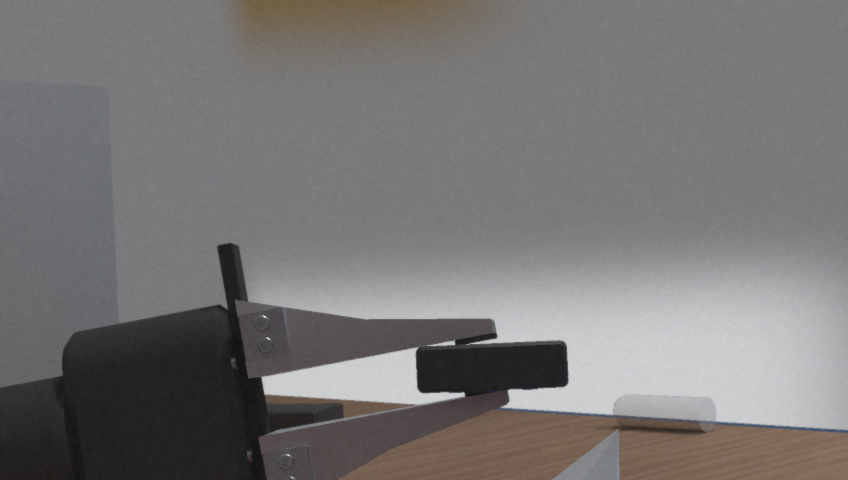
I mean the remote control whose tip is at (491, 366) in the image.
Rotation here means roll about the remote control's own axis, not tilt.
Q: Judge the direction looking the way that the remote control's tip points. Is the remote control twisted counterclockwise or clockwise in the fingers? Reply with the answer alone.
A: Counterclockwise
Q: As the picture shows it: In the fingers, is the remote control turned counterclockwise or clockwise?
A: Clockwise
